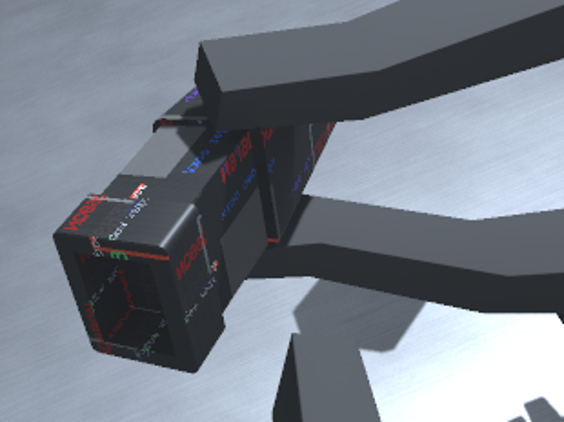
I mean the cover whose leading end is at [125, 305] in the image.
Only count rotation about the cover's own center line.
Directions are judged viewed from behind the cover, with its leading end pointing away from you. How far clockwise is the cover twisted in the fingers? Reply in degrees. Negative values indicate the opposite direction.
20

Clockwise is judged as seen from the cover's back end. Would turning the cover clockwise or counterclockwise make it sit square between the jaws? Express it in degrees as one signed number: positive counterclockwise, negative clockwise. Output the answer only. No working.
20
